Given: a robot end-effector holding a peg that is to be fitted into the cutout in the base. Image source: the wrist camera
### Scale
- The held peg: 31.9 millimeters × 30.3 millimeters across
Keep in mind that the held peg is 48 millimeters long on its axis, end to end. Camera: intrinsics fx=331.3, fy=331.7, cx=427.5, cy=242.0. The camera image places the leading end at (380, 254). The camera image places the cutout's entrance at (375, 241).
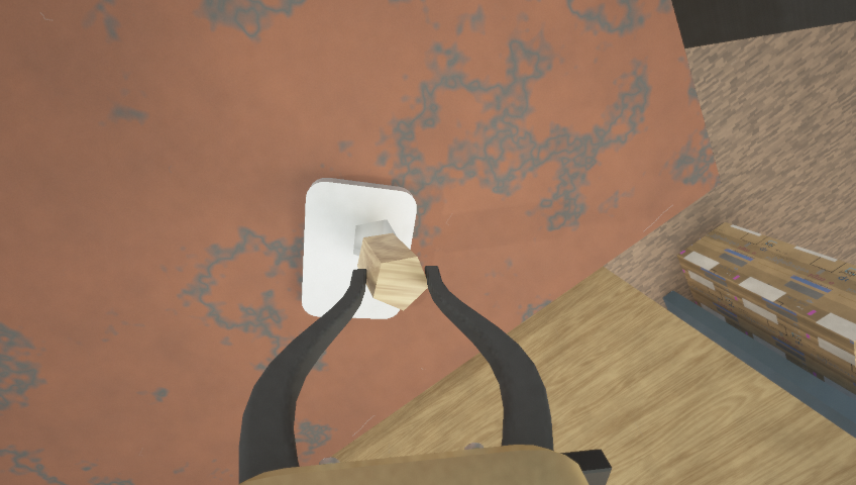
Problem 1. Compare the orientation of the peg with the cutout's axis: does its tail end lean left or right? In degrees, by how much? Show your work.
Leading end at (380, 254)
30 mm back along its center line: (392, 271)
If it were straight, that would be at (382, 276)
The difference has a component of 10.1 px right
At about 1.73 px/mm, that's 10.1 / 1.73 = 5.8 mm
Its tail end leans asin(5.8 / 30) = 11° that way, so its leading end points left
So: 11 degrees right
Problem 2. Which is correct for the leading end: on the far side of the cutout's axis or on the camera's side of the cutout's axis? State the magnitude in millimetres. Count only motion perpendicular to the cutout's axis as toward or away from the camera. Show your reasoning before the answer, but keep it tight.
Leading end at (380, 254), cutout at (375, 241)
Gap along the axis ≈ 14.8 mm
Pushed straight in, it lands at (379, 245)
Its miss has a component of 4.3 px away from the camera
Scale that way ≈ 1.31 px/mm
Offset = 4.3 / 1.31 = 3.3 mm
So: 3.3 mm to the far side
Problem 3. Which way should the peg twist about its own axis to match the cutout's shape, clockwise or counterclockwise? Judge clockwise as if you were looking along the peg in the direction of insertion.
counterclockwise
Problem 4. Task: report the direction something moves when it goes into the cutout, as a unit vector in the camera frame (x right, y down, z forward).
[-0.18, -0.38, 0.91]
